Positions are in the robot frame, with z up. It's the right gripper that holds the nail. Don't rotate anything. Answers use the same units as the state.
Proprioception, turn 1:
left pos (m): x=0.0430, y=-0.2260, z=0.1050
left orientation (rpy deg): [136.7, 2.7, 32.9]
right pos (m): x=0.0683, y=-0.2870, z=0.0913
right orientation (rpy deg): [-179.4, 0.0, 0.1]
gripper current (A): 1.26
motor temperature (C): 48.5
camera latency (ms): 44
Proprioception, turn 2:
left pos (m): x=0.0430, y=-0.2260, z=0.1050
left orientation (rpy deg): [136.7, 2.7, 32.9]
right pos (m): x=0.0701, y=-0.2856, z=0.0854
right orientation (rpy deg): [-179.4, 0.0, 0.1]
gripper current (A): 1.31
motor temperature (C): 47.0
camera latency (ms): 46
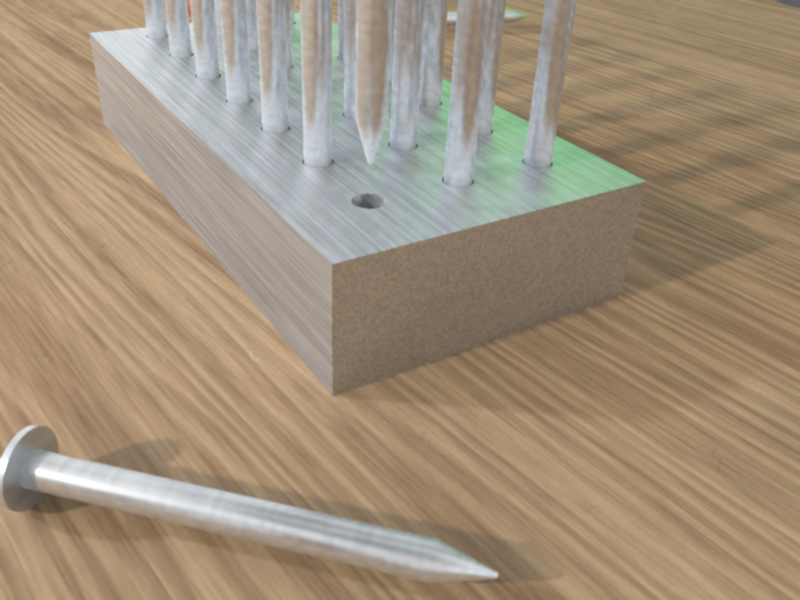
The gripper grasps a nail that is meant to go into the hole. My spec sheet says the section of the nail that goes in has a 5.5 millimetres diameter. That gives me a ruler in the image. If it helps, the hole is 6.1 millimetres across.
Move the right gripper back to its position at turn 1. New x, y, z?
x=0.0683, y=-0.2870, z=0.0913
